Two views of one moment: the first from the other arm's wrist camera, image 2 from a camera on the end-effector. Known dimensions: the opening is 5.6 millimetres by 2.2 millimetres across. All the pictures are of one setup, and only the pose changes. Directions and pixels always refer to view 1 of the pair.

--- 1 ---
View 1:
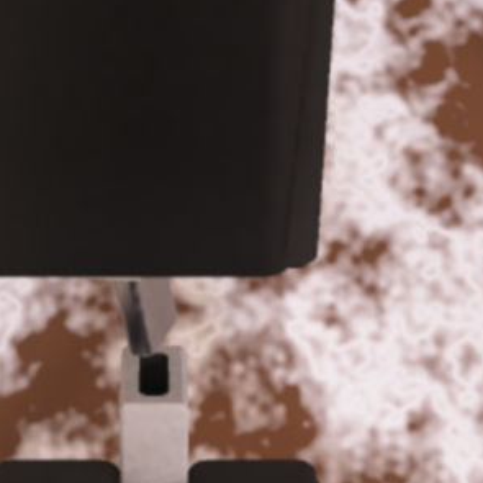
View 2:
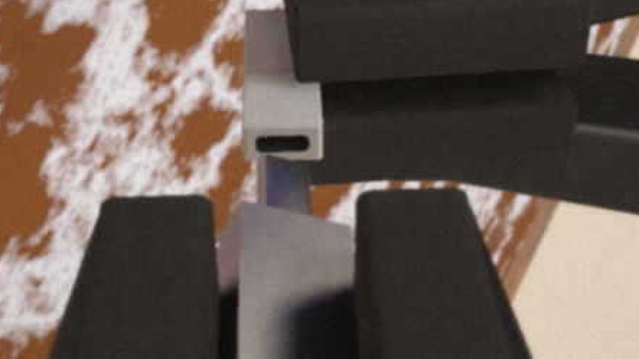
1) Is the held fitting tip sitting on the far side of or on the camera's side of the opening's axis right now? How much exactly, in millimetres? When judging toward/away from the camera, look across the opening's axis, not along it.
0.0 mm
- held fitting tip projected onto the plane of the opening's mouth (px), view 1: [154, 373]
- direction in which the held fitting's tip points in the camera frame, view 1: [0.18, 0.89, 0.42]

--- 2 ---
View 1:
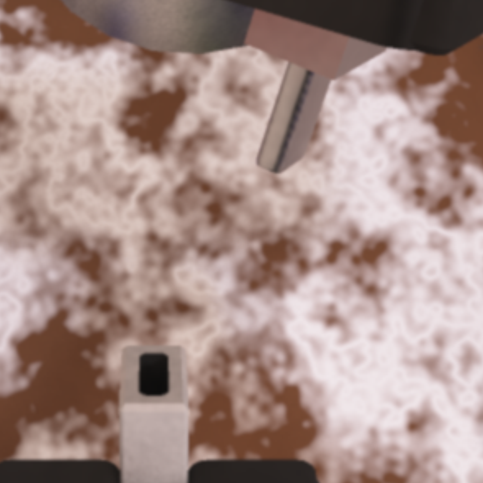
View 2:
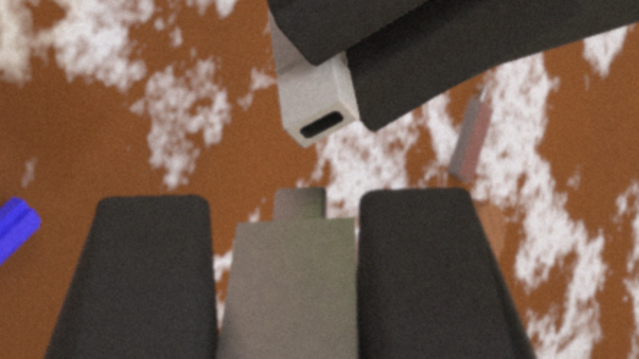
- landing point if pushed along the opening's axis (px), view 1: [268, 375]
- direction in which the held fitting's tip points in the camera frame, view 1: [-0.26, 0.87, 0.41]
